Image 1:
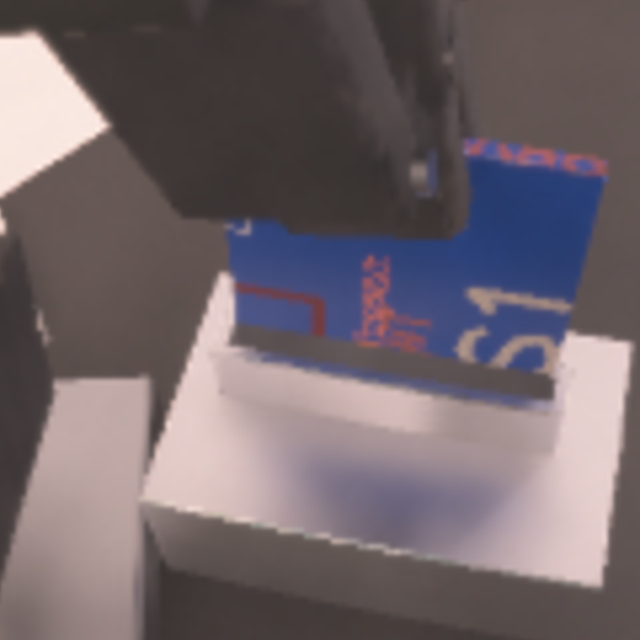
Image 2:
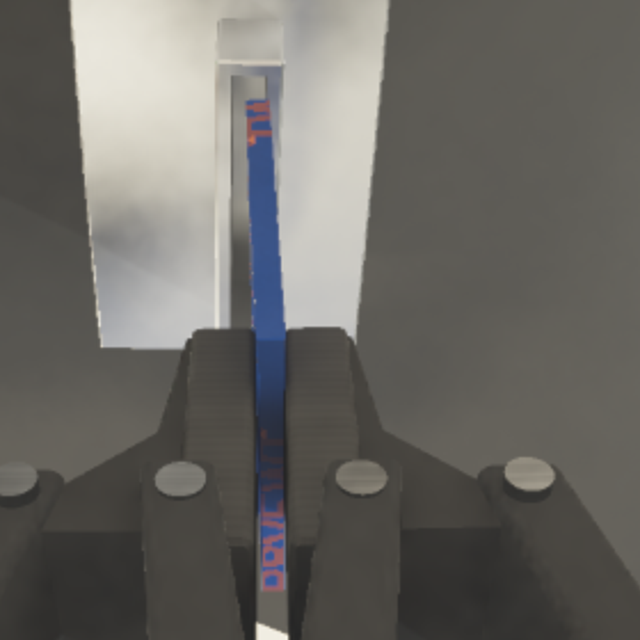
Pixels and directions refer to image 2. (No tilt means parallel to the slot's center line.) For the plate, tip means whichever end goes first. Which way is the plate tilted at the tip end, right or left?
Left
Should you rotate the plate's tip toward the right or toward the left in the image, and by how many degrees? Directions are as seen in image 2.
Toward the right, 2.1°
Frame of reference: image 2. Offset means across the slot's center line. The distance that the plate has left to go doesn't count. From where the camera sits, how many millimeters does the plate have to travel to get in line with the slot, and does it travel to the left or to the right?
2 mm, to the left
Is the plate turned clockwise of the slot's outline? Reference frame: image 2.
No.
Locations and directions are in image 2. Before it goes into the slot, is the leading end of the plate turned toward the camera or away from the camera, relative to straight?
toward
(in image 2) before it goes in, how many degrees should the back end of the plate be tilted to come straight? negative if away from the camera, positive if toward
+2.5°
